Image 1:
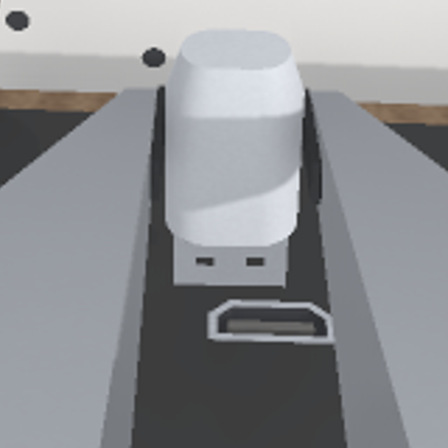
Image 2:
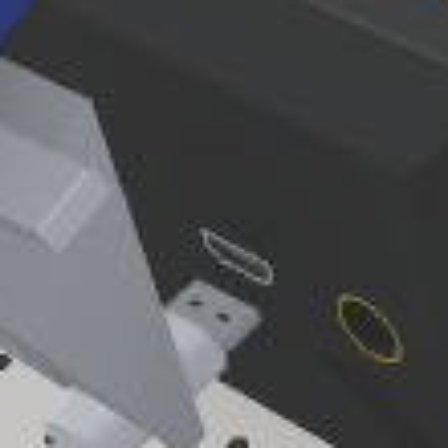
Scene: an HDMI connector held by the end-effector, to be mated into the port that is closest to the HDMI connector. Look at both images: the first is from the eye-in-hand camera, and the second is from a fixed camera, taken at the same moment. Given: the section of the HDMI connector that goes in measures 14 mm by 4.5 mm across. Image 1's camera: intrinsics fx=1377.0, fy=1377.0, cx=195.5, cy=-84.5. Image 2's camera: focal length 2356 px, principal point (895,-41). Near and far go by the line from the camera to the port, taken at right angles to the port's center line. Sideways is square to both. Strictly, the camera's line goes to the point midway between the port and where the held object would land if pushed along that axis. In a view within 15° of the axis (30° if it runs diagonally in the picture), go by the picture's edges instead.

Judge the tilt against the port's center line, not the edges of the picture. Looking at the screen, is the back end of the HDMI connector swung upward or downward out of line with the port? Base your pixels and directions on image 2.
downward
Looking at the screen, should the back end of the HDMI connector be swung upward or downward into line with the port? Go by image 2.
upward
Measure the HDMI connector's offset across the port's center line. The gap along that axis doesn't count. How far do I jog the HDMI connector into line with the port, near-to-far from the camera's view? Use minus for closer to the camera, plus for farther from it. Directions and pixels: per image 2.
+3.5 mm
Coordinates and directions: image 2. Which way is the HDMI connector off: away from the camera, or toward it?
toward
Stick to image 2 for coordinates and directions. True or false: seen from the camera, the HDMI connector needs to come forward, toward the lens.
False
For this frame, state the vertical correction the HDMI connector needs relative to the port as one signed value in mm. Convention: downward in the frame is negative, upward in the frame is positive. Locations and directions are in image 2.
+4.7 mm
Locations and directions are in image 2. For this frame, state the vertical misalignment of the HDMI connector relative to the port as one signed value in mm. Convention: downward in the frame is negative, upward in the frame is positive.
-4.7 mm
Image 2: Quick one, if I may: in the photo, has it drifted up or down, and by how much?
Down, 4.7 mm
